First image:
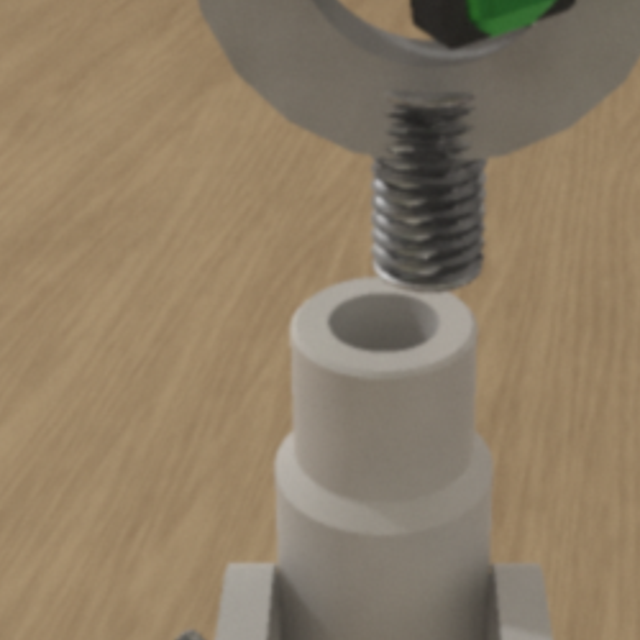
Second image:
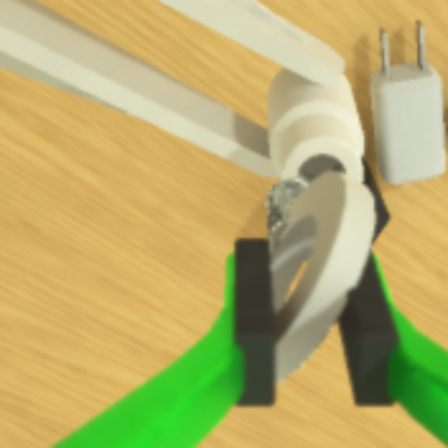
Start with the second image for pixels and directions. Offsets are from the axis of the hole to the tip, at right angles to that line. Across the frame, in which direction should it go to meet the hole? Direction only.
right
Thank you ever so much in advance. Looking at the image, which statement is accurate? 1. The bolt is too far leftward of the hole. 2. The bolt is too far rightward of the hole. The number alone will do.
1
